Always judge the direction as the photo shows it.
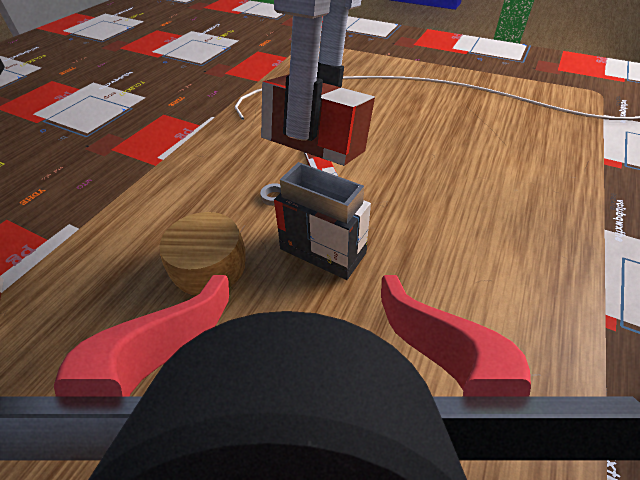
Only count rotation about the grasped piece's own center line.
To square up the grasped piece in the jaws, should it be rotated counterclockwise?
Yes
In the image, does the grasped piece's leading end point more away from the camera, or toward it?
Away
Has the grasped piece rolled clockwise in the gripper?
Yes
